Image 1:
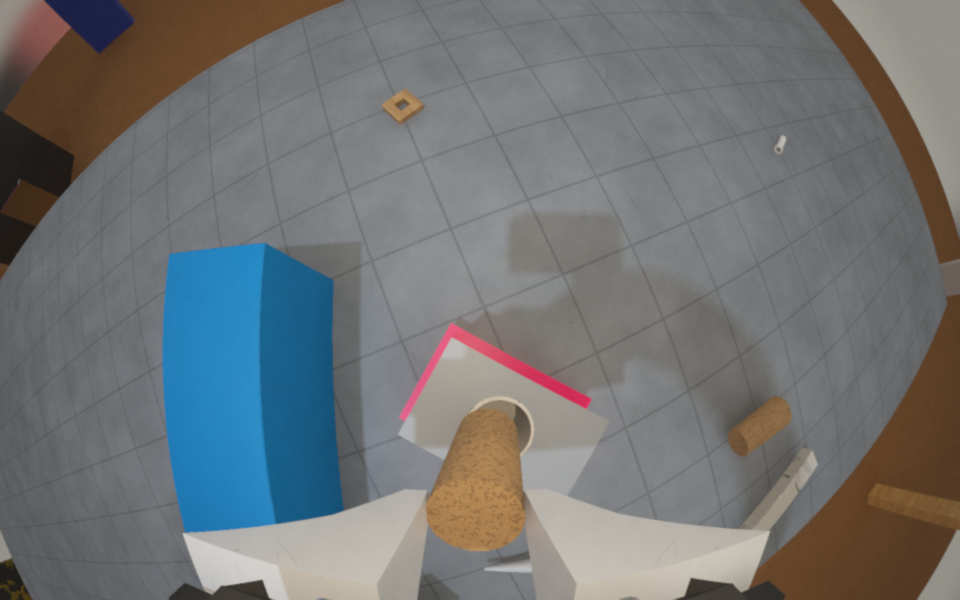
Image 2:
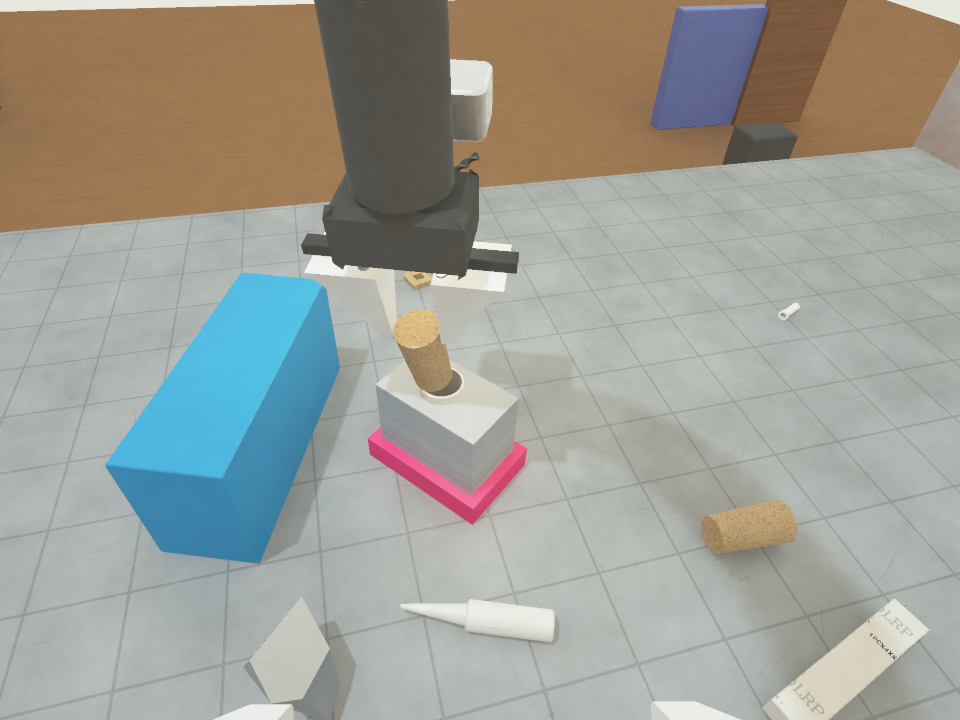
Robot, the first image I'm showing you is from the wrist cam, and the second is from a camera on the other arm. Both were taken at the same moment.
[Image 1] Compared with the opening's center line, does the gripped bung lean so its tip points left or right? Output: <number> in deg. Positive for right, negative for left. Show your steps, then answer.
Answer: Tip at (487, 435)
30 mm back along its center line: (480, 483)
If it were straight, that would be at (493, 460)
The difference has a component of 12.7 px left
At about 3.62 px/mm, that's 12.7 / 3.62 = 3.5 mm
Its tail end leans asin(3.5 / 30) = 7° that way, so its tip points right
Final answer: 7

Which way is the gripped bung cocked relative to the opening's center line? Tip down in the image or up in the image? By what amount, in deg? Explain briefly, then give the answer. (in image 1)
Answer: Tip at (487, 435)
30 mm back along its center line: (480, 483)
If it were straight, that would be at (493, 460)
The difference has a component of 24.3 px down in the image
At about 3.29 px/mm, that's 24.3 / 3.29 = 7.4 mm
Its tail end leans asin(7.4 / 30) = 14° that way, so its tip points up in the image
Final answer: up, 14 deg

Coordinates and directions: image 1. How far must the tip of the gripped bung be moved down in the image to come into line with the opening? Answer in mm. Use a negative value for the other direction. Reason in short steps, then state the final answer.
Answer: Tip at (487, 435), opening at (499, 431)
Gap along the axis ≈ 4.4 mm
Pushed straight in, it lands at (487, 432)
Its miss has a component of 1.2 px down in the image
Scale that way ≈ 2.61 px/mm
Offset = 1.2 / 2.61 = 0.5 mm
Final answer: -0.5
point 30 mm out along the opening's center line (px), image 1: (507, 454)
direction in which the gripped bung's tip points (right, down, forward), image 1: [0.09, -0.12, 0.99]
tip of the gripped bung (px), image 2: (433, 375)
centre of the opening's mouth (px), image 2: (441, 381)
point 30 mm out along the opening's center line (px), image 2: (440, 342)
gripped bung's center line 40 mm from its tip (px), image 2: (419, 334)
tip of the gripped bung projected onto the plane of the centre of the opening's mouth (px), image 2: (433, 381)

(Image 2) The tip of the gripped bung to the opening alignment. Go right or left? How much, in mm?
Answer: right, 4.5 mm

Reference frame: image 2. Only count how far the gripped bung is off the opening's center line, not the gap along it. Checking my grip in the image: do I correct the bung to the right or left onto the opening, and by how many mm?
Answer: Right, 4.5 mm

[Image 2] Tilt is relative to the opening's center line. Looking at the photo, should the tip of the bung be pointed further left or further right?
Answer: It should be pointed further left.

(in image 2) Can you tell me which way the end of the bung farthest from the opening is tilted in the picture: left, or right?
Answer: Left
